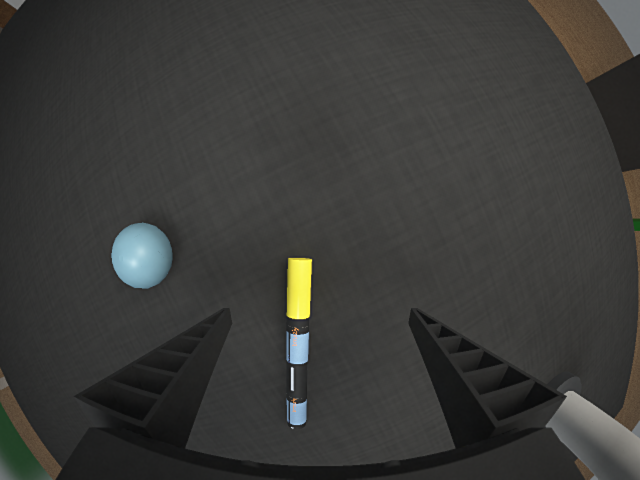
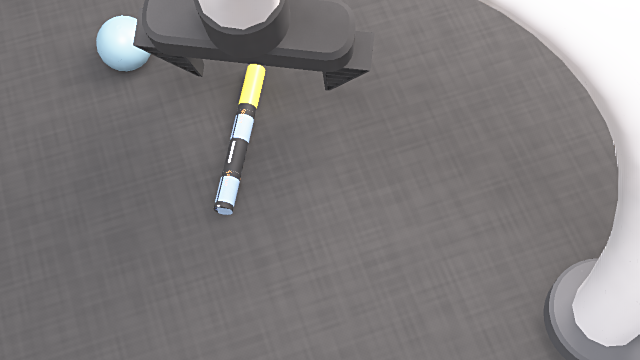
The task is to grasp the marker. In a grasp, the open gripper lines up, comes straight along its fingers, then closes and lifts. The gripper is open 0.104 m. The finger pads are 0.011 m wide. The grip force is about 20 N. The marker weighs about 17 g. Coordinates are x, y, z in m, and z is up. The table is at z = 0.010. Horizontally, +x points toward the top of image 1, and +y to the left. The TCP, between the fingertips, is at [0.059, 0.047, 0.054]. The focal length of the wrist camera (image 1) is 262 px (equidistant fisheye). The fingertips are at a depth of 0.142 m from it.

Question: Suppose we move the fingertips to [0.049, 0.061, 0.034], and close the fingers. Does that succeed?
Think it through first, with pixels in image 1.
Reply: Open fingertips: [222, 320] and [379, 323]
Their height above the table: 0.024 m
Way in: clear.
Between the pads: nothing. They close 0.007 m short of it.
Answer: No.

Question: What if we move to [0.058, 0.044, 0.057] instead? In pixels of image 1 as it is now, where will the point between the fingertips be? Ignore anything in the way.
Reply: [326, 322]

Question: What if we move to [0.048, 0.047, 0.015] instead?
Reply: [320, 317]

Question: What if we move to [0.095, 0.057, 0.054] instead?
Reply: [302, 256]

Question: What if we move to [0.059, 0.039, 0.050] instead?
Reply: [334, 316]
